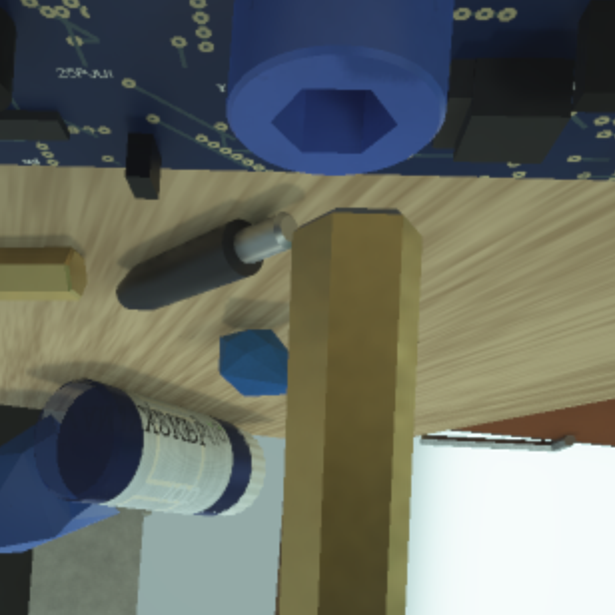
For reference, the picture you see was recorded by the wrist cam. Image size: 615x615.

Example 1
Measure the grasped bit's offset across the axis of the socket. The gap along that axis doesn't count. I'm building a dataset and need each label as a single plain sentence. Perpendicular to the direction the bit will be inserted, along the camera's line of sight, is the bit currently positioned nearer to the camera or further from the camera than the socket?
It is positioned nearer to the camera.
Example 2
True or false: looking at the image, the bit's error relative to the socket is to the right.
True
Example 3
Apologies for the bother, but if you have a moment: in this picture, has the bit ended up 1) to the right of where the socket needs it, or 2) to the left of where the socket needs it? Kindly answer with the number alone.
1
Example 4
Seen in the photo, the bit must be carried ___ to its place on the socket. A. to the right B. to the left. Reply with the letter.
B
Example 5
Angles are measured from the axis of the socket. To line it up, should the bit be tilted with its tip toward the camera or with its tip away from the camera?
Tilt it 4° with its tip away from the camera.
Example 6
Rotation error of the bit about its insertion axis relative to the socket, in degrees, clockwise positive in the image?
+5
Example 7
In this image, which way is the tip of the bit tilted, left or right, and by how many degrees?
Left, 2 degrees
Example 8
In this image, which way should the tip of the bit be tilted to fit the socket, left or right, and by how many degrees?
Right, 2 degrees
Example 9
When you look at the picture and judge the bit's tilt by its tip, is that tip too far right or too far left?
The tip is too far left.
